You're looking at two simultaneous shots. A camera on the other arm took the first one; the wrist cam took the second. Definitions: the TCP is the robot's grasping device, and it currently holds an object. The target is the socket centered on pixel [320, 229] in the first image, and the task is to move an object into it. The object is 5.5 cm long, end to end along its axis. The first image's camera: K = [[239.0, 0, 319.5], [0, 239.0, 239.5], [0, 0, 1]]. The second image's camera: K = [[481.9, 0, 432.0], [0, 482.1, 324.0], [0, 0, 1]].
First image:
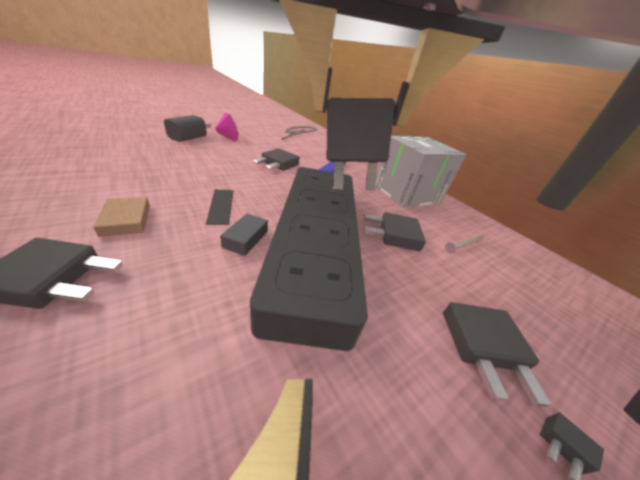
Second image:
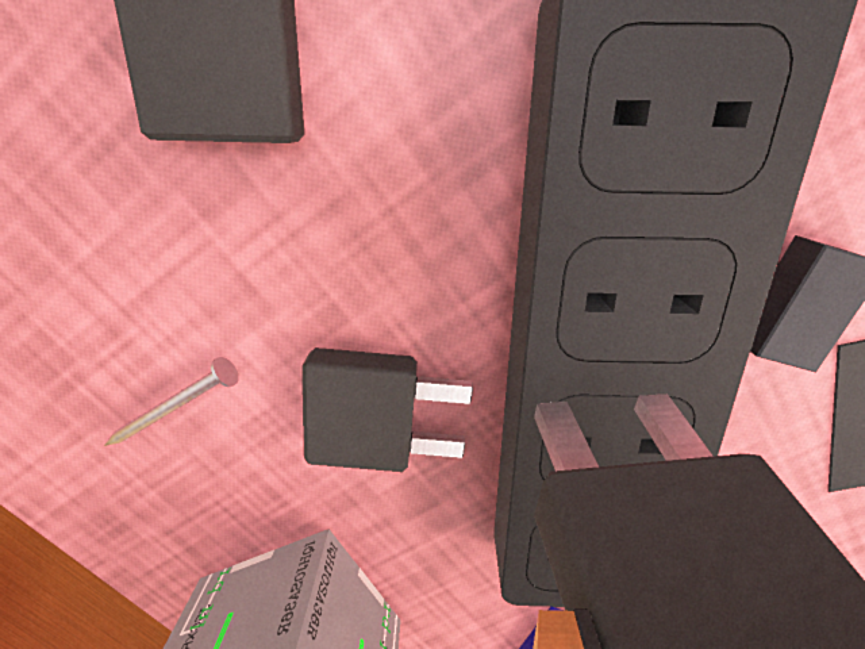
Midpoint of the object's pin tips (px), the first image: x=354, y=189
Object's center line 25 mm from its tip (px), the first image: x=356, y=151
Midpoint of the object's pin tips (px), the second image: x=600, y=403
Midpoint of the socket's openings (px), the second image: x=643, y=303
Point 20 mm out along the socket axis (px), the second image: x=678, y=336
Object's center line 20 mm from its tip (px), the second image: x=645, y=485
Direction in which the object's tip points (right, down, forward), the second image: [-0.13, -0.59, 0.80]
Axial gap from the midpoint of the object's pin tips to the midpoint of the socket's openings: 30.3 mm
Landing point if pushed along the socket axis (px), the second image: x=566, y=341
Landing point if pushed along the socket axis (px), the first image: x=344, y=225

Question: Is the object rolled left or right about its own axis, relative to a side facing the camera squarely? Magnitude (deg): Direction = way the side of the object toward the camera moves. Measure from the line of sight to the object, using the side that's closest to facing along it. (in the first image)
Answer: 6° right

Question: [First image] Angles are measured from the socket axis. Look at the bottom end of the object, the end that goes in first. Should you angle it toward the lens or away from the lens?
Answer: away

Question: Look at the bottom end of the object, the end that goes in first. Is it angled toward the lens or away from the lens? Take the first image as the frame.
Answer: toward

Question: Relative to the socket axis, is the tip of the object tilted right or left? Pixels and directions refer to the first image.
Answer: Right

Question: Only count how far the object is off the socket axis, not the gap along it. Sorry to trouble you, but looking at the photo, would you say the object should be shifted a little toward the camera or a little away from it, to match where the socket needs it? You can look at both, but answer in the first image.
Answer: toward

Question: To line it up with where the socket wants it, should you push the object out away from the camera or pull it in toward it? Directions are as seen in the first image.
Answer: Pull in

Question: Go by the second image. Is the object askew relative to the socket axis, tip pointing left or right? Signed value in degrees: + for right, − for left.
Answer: -8

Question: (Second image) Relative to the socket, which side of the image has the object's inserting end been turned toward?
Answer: Left
